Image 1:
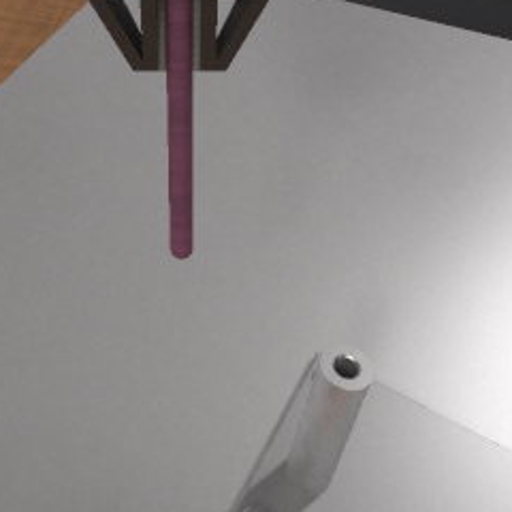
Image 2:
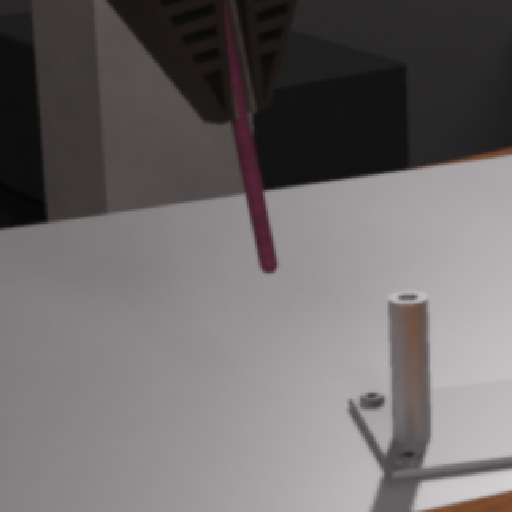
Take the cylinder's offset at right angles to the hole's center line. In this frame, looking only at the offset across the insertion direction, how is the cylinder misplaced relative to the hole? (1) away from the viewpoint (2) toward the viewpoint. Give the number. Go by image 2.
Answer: 2
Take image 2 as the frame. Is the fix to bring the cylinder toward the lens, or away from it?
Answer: Away from the lens, 10 mm.
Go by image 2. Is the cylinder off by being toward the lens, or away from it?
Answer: Toward the lens, 10 mm.
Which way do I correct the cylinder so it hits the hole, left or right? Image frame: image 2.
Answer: right
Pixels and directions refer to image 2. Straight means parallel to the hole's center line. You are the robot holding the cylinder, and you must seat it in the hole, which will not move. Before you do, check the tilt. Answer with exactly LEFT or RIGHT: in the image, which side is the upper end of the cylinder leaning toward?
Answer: LEFT
